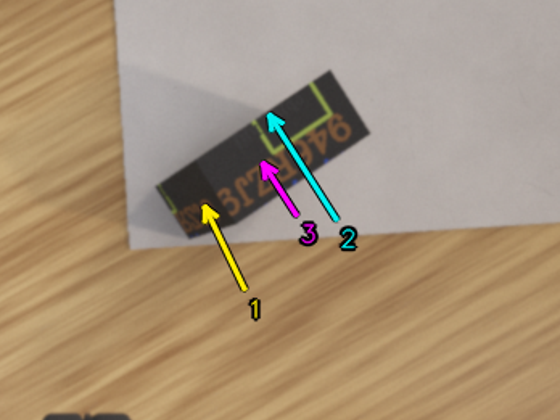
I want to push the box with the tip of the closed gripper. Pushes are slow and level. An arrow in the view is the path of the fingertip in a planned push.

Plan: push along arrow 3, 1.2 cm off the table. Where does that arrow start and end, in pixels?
From (296, 214) to (263, 163)

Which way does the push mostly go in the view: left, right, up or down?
up

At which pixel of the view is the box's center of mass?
(253, 162)

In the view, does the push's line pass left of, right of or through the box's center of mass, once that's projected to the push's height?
Right of it

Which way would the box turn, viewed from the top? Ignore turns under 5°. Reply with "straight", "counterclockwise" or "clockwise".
counterclockwise
